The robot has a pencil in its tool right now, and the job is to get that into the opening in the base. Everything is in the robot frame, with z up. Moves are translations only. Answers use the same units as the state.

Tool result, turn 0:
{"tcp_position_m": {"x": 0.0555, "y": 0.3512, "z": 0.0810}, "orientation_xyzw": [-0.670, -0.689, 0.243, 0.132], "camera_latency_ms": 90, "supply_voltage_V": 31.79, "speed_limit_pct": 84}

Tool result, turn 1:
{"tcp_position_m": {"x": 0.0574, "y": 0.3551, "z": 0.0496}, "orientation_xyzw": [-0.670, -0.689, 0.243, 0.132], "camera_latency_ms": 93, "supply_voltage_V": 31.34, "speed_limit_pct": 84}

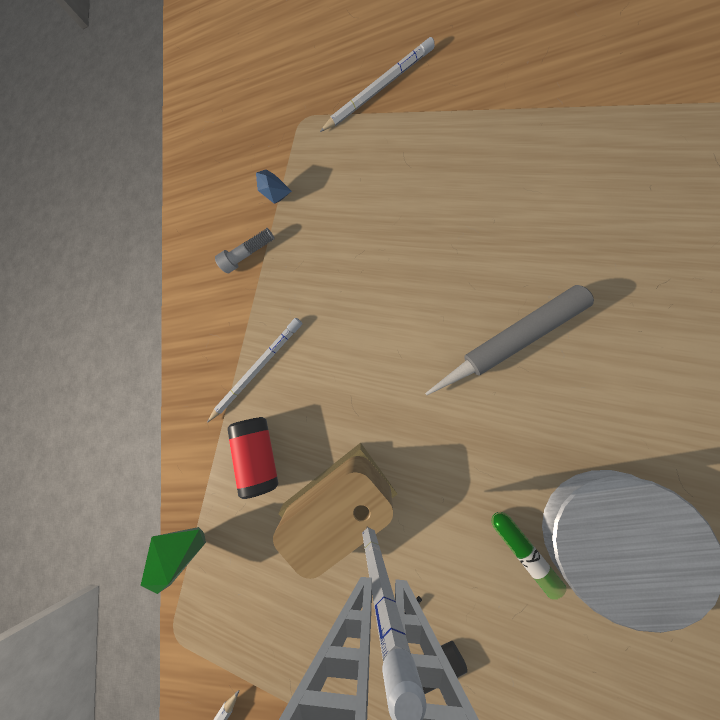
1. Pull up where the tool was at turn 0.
{"x": 0.0555, "y": 0.3512, "z": 0.0810}
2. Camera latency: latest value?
93 ms
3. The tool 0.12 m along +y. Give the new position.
{"x": 0.0574, "y": 0.4751, "z": 0.0496}
